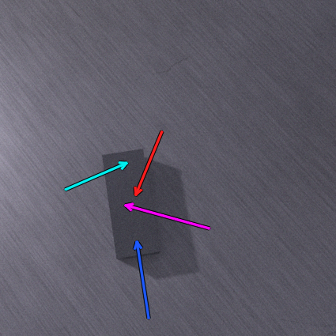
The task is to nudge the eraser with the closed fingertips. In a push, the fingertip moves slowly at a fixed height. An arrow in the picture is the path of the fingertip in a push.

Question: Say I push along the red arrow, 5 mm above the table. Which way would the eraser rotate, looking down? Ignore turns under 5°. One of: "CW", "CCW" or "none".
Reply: CCW
